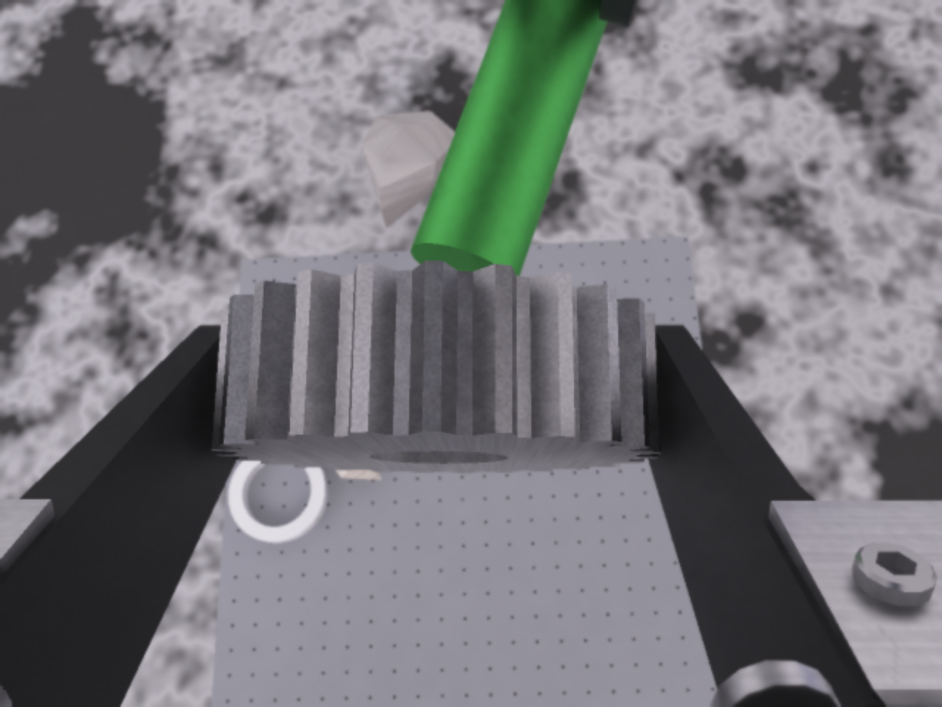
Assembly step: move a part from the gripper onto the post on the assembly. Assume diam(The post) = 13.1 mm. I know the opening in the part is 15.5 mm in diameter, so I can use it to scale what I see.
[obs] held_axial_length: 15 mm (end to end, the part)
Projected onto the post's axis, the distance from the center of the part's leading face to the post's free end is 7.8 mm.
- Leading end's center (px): (441, 330)
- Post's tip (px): (463, 269)
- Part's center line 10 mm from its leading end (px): (439, 416)
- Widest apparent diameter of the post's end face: 111 px
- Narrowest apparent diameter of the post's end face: 34 px
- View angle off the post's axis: 72 degrees
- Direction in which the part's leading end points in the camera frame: [0.00, -0.98, 0.21]
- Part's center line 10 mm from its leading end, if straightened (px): (411, 411)
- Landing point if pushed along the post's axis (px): (463, 269)

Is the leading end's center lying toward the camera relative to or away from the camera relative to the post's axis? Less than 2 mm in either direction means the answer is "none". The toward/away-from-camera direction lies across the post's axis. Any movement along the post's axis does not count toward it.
none

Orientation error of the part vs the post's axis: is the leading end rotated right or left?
Left
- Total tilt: 19 degrees
